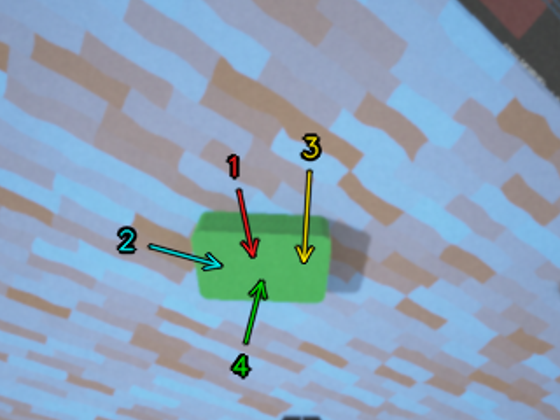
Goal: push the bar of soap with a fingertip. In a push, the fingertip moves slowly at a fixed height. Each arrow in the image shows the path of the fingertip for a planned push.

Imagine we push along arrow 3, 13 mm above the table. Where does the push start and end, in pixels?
From [309, 171] to [303, 261]

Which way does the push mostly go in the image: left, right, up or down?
down

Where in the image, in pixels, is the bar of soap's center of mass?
[263, 258]

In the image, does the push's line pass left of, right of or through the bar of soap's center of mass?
Right of it

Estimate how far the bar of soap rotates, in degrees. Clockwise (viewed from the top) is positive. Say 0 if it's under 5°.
28
